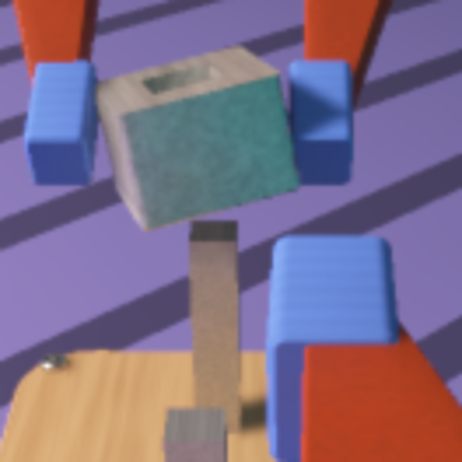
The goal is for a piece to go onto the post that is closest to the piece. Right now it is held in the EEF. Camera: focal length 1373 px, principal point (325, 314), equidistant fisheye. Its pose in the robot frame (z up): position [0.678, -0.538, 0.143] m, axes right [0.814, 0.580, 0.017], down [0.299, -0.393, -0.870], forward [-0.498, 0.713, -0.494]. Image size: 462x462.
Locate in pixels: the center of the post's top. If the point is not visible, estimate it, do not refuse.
(213, 231)

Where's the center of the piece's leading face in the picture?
(205, 189)

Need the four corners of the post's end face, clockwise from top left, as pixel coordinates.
(191, 221), (237, 221), (236, 241), (188, 241)

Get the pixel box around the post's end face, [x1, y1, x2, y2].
[188, 221, 237, 241]

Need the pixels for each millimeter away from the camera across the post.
3.0

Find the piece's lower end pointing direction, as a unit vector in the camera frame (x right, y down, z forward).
[0.17, 0.90, 0.41]

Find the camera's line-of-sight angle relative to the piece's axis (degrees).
72°

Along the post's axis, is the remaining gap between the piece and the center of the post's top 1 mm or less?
no

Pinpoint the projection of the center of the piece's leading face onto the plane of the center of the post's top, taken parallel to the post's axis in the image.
(206, 256)

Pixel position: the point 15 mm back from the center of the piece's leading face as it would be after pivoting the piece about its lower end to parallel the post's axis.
(203, 85)

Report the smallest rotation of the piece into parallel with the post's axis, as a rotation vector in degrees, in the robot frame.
[-2, 12, 0]

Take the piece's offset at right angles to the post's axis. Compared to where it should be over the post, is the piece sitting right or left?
left

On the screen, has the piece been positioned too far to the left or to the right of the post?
It has been positioned too far to the left.

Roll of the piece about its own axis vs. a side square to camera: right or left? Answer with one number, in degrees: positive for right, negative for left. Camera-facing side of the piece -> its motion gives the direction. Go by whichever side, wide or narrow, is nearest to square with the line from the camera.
10

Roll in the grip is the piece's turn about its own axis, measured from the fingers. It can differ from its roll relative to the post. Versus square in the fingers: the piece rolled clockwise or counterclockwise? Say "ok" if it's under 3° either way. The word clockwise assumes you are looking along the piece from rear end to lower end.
counterclockwise

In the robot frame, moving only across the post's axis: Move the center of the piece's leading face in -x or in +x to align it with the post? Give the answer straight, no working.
-x

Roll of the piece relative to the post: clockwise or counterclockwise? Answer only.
counterclockwise

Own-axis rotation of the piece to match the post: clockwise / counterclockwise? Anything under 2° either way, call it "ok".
clockwise

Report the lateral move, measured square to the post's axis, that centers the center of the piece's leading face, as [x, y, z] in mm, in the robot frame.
[-4.4, 6.8, 0.0]

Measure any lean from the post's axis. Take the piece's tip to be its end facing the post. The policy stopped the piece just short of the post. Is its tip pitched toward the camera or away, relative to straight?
Its tip is pitched toward the camera.

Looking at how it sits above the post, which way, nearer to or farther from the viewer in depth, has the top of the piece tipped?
Away from the viewer

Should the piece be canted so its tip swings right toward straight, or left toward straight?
Left

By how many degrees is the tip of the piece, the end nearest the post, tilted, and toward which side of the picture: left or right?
10° to the right

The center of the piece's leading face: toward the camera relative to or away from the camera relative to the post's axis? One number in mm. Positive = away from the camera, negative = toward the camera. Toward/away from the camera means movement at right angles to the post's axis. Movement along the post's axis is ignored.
-8.0

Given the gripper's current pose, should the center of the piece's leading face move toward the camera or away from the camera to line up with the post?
away
